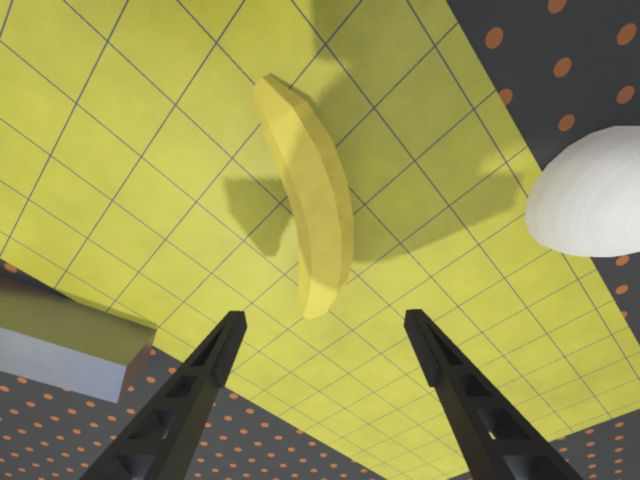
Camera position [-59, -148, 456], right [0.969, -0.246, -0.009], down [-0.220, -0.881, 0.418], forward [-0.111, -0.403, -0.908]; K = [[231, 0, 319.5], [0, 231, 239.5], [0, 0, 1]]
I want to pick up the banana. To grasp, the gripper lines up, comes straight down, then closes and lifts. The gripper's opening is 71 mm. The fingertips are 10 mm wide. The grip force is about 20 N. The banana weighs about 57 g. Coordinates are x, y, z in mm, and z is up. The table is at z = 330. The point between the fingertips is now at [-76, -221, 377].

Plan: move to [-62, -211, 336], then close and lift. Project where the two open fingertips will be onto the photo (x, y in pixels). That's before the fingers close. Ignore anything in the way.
[282, 252] and [404, 250]

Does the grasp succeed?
Yes.
